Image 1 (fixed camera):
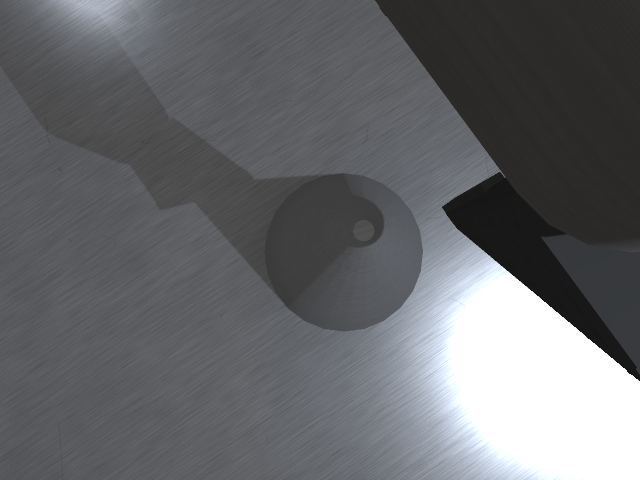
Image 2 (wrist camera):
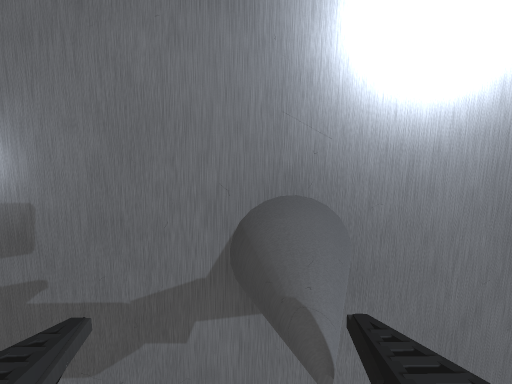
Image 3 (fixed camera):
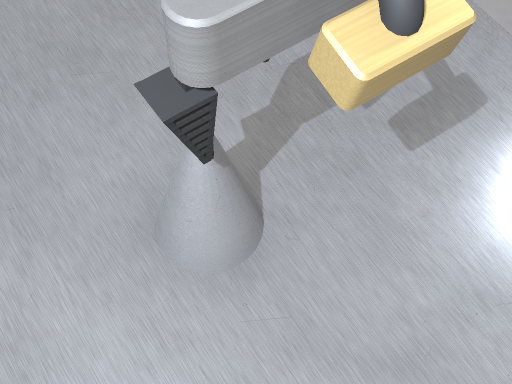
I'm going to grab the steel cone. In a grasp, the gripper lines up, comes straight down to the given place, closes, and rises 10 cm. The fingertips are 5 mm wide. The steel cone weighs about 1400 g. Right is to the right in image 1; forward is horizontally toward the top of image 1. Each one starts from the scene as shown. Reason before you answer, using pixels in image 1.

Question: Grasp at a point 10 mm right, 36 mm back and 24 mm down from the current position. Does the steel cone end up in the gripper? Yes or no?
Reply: Open fingertips: (304, 111) and (465, 337)
Their height above the table: 90 mm
Way in: clear.
The fingers overlap it by 11 mm from their tips.
They meet a corner or a slope.
That's too steep for friction to hold.
Answer: No

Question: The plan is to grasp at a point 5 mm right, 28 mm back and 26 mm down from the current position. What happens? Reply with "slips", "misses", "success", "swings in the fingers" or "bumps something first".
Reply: Open fingertips: (288, 88) and (446, 308)
Their height above the table: 87 mm
Way in: clear.
The fingers overlap it by 11 mm from their tips.
They meet a corner or a slope.
That's too steep for friction to hold.
Answer: slips
